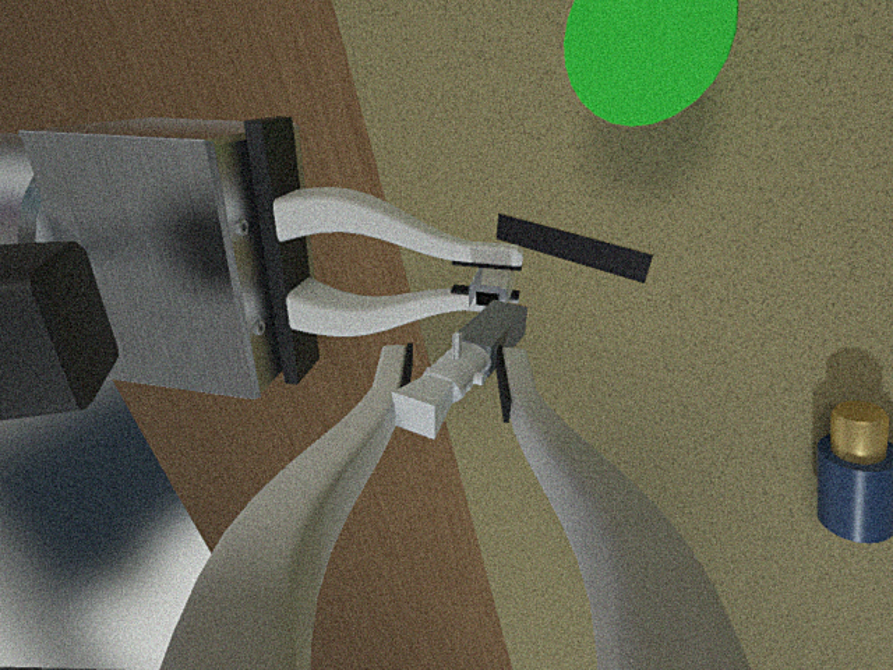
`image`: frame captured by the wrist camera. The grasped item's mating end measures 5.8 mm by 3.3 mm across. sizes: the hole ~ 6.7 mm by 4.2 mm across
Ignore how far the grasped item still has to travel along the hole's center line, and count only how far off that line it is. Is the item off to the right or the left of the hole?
It's off to the right.
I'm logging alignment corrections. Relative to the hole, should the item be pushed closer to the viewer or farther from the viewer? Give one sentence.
It should be pushed farther from the viewer.
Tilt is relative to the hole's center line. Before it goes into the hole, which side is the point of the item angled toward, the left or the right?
It's angled toward the right.
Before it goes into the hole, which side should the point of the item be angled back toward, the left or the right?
It should be angled back toward the left.
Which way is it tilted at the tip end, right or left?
right
